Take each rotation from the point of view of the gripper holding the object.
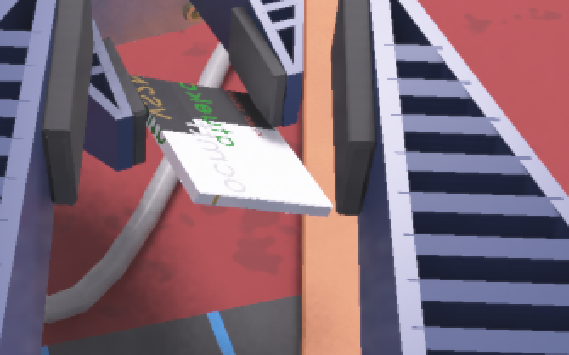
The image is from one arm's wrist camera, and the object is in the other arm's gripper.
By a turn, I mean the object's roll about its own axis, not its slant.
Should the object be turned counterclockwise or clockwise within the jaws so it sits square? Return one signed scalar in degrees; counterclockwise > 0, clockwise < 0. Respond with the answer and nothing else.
-25

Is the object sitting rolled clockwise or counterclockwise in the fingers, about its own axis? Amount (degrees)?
25° counterclockwise
